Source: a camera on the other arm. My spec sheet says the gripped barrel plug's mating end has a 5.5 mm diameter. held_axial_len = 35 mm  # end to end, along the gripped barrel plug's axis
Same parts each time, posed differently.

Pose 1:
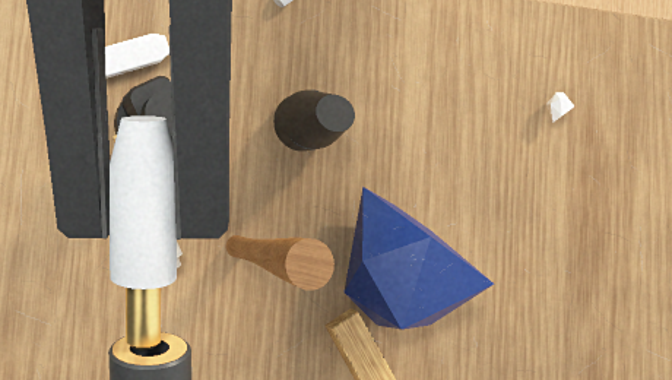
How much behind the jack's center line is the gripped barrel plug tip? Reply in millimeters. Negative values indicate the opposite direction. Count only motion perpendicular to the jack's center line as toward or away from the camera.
1
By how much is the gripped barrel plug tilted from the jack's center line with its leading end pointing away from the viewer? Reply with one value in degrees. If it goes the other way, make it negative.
1
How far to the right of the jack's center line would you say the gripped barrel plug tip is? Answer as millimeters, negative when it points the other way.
-1
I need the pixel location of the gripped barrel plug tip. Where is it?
[143, 344]
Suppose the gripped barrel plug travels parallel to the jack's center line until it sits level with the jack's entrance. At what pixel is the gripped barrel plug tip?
[143, 345]

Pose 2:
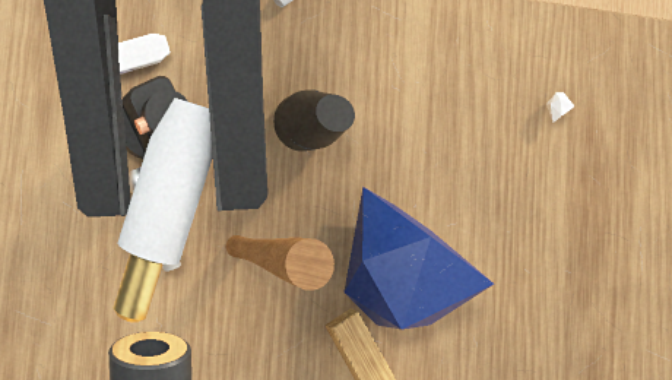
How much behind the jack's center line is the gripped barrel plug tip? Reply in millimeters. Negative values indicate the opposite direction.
4
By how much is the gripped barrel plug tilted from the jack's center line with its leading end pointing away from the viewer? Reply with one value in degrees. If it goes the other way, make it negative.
-3
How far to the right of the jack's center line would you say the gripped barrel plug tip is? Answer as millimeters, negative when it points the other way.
-3
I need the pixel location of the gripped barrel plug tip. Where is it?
[128, 317]
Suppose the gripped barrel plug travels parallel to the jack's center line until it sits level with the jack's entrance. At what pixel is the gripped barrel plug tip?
[129, 338]

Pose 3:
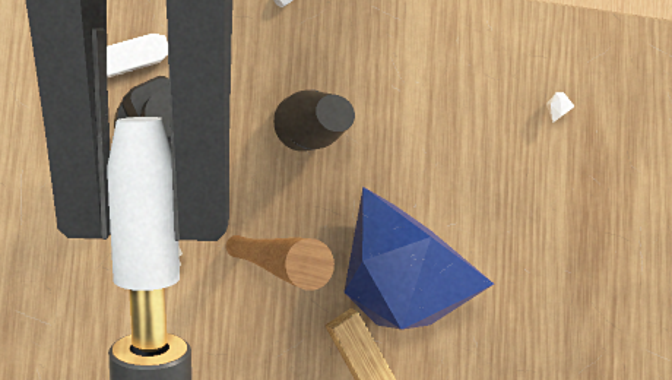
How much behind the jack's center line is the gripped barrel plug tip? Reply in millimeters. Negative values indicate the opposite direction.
0
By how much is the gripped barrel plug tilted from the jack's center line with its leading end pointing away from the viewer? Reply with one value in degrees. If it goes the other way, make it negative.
0
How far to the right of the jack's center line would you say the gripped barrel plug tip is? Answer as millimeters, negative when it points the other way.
0
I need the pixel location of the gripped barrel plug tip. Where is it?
[149, 346]
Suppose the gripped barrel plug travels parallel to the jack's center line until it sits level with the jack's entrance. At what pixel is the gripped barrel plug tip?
[149, 347]

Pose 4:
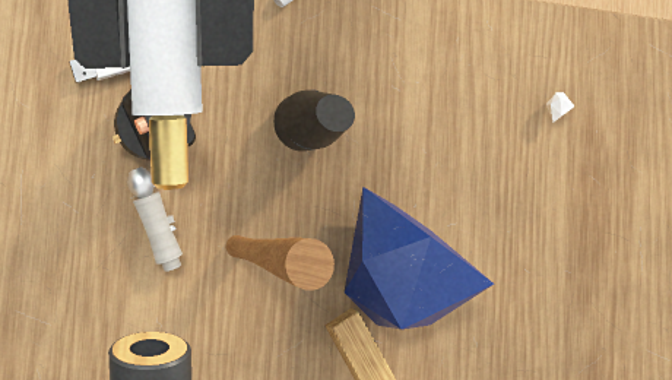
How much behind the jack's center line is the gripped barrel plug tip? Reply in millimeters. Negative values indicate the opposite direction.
-1
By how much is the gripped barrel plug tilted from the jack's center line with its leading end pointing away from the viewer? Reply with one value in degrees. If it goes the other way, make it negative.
-3
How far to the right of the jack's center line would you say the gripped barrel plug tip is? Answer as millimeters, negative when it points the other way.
4
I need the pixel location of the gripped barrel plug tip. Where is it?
[170, 187]
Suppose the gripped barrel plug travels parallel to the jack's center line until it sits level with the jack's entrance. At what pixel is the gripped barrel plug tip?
[176, 349]
